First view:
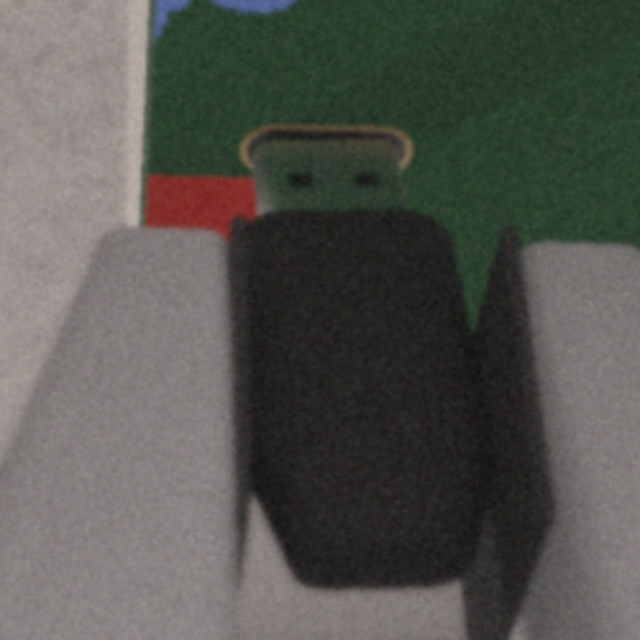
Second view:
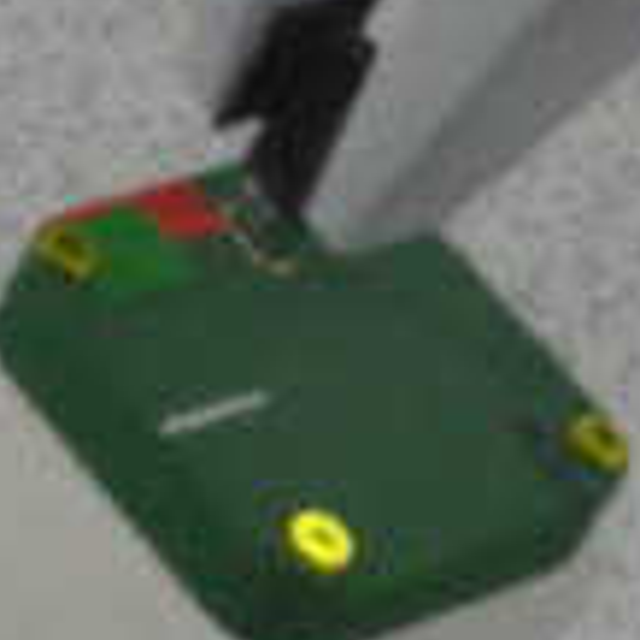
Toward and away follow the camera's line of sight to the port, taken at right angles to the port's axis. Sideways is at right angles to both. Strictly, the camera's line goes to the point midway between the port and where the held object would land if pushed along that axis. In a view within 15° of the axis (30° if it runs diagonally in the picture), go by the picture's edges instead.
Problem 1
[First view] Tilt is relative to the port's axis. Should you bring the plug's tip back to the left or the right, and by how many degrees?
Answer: The right, 2°

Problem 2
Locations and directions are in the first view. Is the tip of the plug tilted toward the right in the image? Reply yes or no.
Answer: no

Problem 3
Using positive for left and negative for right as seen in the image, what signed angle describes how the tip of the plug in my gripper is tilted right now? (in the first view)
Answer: 2°
